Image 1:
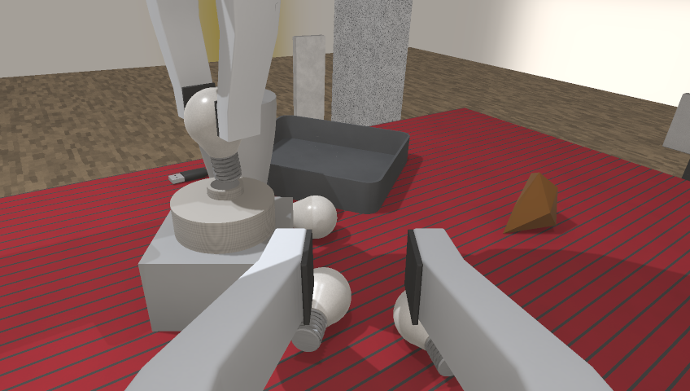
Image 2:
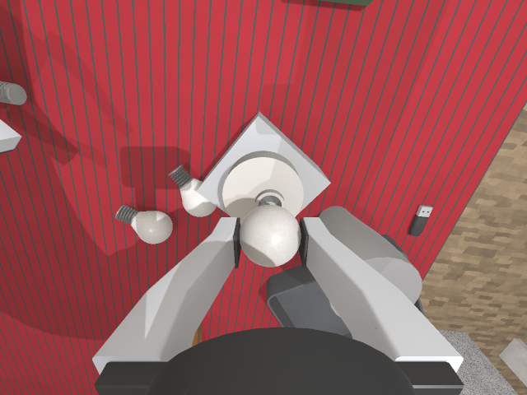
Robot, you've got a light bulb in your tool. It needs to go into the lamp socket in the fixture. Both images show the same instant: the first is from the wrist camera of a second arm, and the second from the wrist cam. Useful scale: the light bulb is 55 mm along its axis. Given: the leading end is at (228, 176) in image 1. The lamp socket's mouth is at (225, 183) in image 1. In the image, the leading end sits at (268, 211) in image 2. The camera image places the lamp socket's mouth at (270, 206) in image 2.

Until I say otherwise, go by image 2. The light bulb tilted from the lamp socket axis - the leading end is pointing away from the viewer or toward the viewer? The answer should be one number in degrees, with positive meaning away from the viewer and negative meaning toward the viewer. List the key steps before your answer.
If it were straight, the light bulb would be seen about 28° from end-on
It's seen about 21° from end-on
Its back end leans 28 - 21 = 7° toward the viewer, so its leading end points away from the viewer
Answer: +7
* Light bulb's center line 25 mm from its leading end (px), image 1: (220, 139)
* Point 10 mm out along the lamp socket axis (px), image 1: (223, 168)
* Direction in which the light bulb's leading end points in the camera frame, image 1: [0.04, 0.85, 0.52]
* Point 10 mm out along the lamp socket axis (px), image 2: (270, 212)
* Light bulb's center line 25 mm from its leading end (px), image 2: (269, 225)
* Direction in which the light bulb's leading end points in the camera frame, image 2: [0.00, -0.30, 0.95]
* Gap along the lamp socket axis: 4.9 mm
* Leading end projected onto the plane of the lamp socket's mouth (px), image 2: (268, 208)
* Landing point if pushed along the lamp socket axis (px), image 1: (229, 183)
